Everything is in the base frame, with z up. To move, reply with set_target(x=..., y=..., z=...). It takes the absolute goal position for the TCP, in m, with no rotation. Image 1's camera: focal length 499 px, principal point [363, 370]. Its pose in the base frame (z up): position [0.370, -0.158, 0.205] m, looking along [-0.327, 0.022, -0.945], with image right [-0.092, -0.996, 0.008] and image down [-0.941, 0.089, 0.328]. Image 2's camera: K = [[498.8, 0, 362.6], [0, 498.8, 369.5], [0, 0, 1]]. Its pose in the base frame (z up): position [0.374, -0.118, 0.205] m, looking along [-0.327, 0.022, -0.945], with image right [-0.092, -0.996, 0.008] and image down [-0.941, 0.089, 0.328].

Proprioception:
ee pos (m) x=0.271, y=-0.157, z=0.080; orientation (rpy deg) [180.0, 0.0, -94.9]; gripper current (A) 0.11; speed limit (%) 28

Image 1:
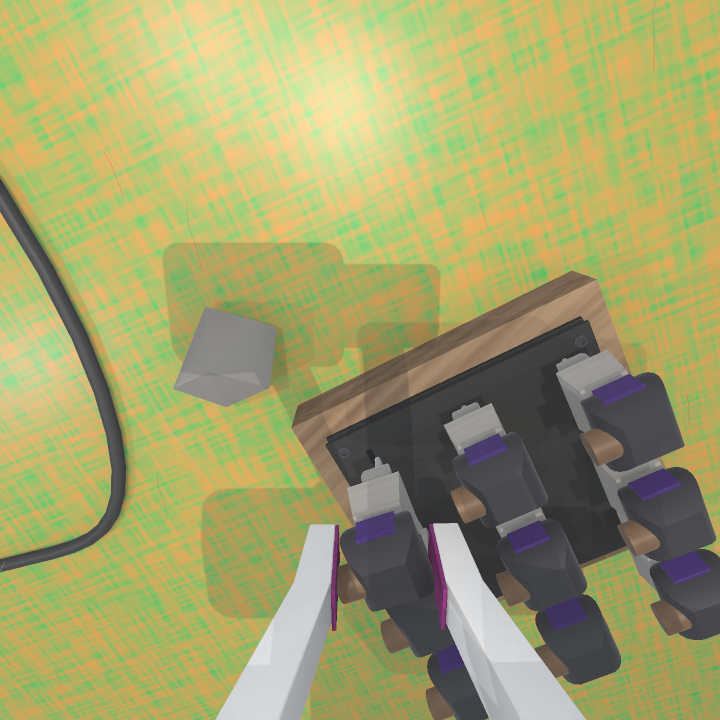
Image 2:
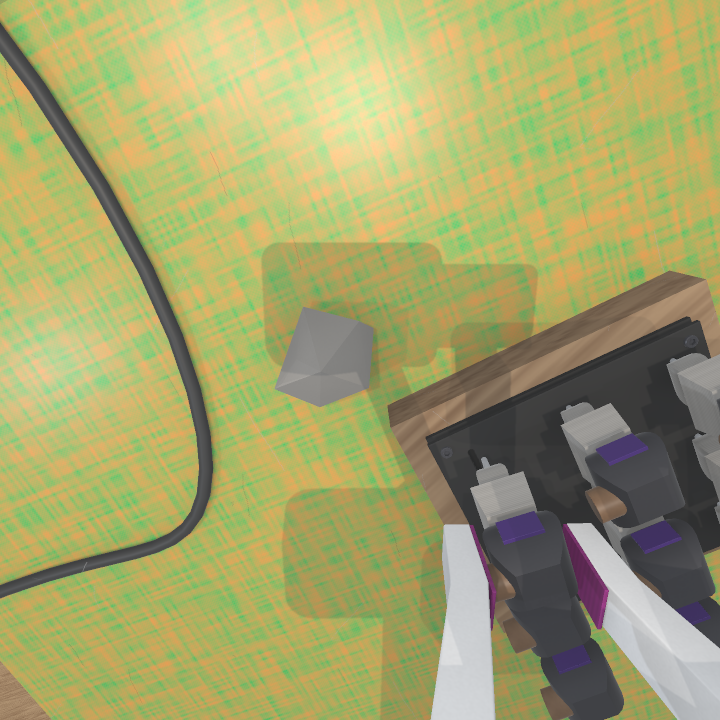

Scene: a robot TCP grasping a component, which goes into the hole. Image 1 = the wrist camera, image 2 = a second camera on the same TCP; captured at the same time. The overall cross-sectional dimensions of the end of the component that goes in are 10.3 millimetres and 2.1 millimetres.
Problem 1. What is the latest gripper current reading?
0.11 A
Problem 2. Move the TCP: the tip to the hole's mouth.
set_target(x=0.270, y=-0.155, z=0.072)
